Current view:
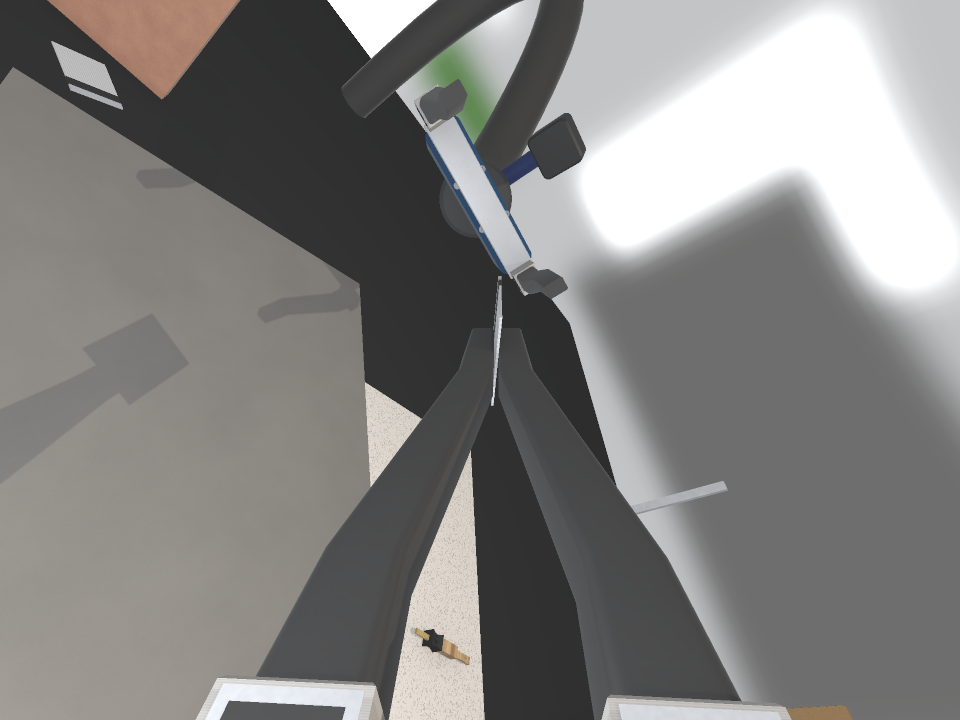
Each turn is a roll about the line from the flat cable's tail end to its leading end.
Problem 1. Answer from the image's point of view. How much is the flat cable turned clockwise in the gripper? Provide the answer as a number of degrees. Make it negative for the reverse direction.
5
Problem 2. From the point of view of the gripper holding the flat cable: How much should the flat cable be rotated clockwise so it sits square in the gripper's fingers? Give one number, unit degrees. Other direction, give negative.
-5
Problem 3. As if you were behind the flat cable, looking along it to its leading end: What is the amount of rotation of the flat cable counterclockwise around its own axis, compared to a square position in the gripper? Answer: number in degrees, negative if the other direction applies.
-5
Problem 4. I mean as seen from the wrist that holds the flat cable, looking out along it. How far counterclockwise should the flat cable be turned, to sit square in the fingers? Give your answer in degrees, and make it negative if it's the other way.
5
